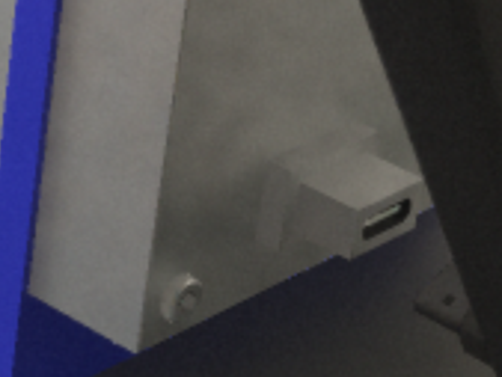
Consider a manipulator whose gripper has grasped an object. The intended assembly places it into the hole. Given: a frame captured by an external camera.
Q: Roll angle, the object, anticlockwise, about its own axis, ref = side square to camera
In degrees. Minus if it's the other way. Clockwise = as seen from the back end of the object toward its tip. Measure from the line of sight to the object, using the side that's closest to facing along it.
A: -28

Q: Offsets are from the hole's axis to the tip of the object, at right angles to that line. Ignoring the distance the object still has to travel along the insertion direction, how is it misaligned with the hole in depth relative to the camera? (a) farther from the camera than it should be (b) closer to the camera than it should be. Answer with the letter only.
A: a

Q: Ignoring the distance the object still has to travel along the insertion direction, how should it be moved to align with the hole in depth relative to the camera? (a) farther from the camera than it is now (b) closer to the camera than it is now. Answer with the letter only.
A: b

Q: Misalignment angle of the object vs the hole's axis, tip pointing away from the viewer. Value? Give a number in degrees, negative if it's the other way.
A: 3

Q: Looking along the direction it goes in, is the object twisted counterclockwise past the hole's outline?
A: Yes.

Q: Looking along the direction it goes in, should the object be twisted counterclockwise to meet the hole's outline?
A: No.

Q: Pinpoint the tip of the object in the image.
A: x=436, y=282

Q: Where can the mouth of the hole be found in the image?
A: x=387, y=219

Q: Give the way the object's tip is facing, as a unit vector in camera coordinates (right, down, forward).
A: [-0.63, -0.40, 0.67]

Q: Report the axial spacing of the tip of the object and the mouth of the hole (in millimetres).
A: 7.7

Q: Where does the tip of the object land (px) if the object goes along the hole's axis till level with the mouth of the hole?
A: x=379, y=254
